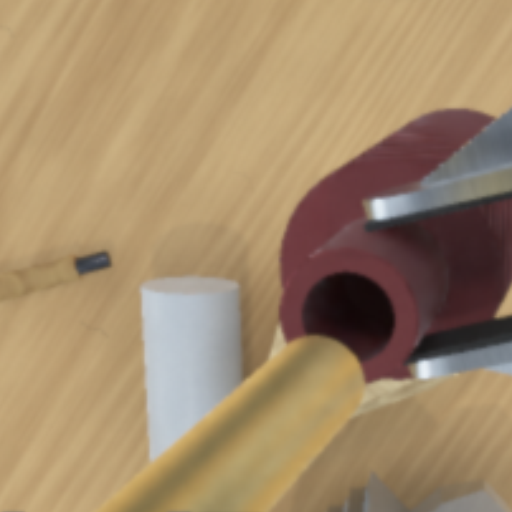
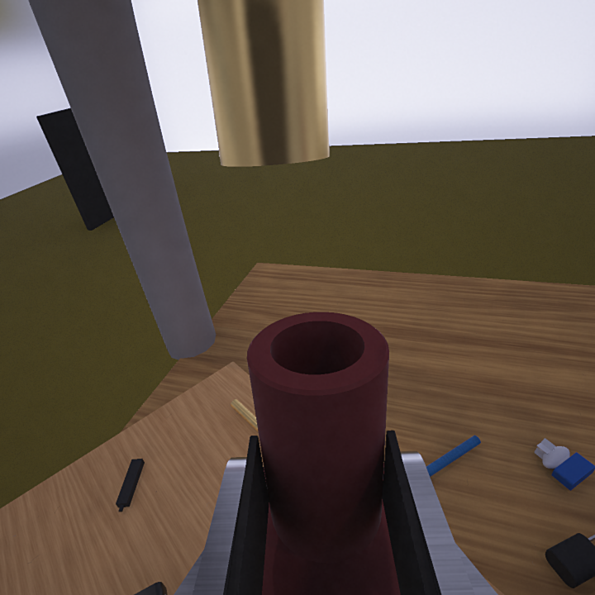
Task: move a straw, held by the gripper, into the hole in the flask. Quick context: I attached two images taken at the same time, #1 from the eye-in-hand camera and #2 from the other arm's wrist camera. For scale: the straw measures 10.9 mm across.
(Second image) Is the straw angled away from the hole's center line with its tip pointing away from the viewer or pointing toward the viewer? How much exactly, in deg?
3° toward
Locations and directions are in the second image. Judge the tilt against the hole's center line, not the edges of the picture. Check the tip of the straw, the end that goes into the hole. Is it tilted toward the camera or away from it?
Toward the camera
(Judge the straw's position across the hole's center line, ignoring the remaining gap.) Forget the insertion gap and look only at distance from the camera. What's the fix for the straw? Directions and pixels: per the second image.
Move it toward the camera.
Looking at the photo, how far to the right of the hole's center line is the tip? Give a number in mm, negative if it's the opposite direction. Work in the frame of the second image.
-3.2
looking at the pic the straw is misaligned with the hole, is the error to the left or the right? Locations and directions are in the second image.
to the left
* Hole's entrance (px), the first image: x=348, y=318
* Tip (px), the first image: x=317, y=382
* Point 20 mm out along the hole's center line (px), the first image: x=318, y=350
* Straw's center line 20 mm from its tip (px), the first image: x=273, y=426
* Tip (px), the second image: x=275, y=159
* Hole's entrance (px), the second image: x=317, y=344
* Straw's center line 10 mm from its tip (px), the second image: x=264, y=43
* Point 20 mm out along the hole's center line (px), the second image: x=308, y=181
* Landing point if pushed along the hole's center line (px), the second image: x=291, y=343
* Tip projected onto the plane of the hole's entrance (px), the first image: x=350, y=343
